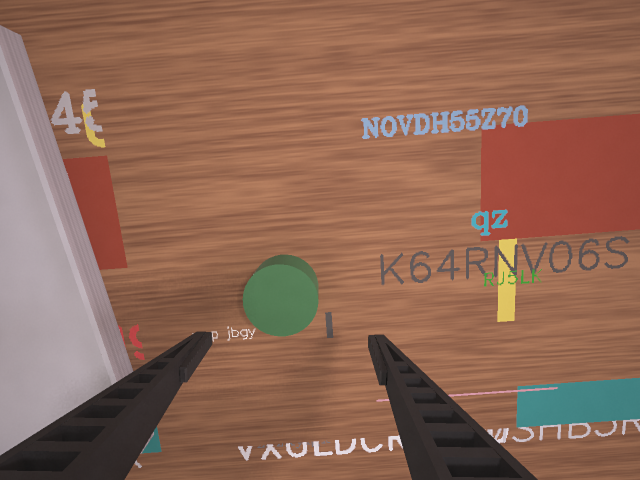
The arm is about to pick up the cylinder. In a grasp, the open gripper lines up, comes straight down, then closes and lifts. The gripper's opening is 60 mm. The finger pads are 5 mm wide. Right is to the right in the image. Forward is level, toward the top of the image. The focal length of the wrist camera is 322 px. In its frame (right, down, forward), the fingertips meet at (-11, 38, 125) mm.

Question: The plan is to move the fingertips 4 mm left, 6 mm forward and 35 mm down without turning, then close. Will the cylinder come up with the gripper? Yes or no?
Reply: Yes

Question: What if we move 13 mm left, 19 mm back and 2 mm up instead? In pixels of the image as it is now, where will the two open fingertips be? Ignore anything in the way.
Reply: (181, 385) and (335, 387)

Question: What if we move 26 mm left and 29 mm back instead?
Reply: (150, 405) and (300, 407)

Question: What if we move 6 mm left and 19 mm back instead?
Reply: (199, 381) and (351, 384)

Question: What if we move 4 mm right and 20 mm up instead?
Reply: (203, 366) and (387, 369)

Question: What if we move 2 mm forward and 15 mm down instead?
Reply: (223, 316) and (362, 318)

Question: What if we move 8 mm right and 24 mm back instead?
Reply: (235, 394) and (385, 396)

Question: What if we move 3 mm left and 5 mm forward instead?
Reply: (203, 326) and (359, 328)
